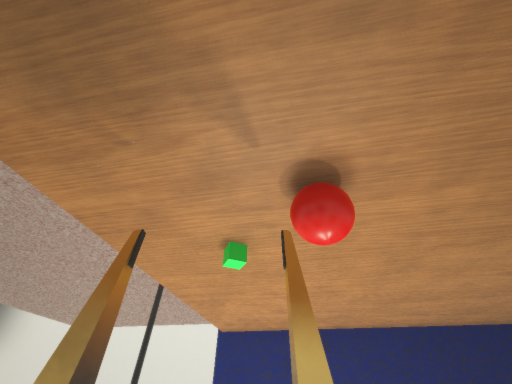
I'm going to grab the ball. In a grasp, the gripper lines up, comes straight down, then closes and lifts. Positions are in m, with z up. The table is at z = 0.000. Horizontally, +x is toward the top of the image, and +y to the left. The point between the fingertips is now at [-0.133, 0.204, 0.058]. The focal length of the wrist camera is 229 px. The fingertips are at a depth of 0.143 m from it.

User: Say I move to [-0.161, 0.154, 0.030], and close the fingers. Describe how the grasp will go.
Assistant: A finger hits the ball on the way in.

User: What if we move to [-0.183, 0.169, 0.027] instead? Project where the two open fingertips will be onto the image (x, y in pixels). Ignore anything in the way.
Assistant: [217, 231] and [314, 232]

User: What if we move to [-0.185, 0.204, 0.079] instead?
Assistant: [160, 293] and [277, 294]
